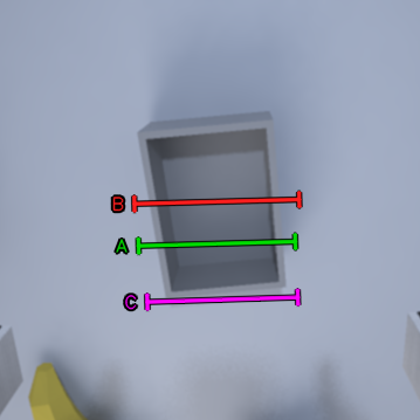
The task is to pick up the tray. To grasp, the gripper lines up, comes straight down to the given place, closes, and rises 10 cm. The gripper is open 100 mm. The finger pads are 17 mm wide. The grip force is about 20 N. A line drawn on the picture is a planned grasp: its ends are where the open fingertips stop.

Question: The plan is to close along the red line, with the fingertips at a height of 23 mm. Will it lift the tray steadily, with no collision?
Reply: Yes
